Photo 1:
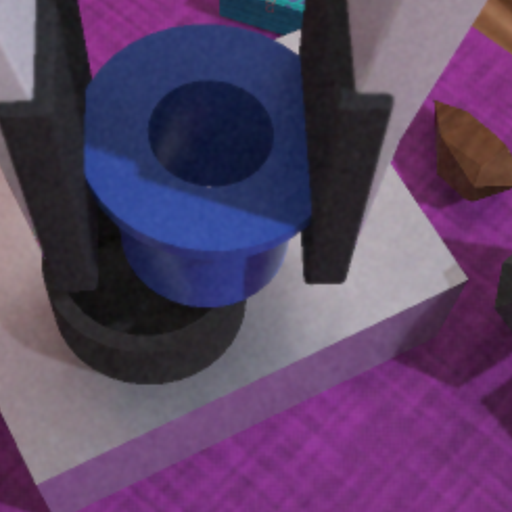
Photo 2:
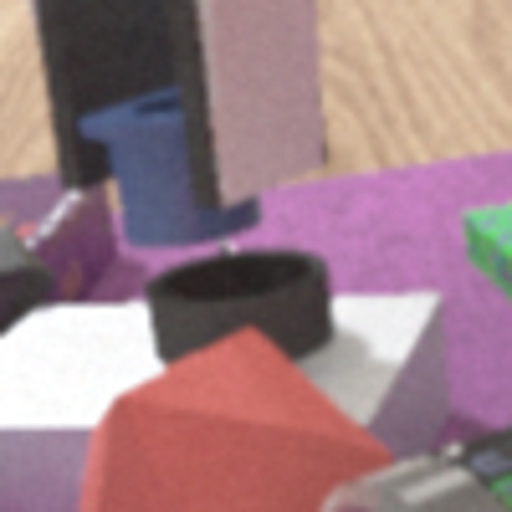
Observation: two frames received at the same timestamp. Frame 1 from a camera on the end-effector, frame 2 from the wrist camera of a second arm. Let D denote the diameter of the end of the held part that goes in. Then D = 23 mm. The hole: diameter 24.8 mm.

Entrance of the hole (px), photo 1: (146, 257)
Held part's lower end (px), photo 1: (205, 231)
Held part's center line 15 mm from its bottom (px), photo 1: (209, 164)
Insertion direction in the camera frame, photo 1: [-0.04, 0.31, 0.95]
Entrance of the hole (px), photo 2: (234, 276)
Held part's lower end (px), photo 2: (193, 228)
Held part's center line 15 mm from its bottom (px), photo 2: (179, 139)
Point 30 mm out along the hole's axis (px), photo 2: (208, 95)
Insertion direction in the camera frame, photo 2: [0.18, 0.93, 0.32]
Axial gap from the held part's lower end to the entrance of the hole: 7.3 mm
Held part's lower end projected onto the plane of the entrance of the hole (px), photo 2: (199, 270)
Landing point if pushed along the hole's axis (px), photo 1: (204, 259)
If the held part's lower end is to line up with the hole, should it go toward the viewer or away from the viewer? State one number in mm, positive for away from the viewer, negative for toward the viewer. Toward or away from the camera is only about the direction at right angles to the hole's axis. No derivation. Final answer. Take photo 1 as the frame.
+0.6
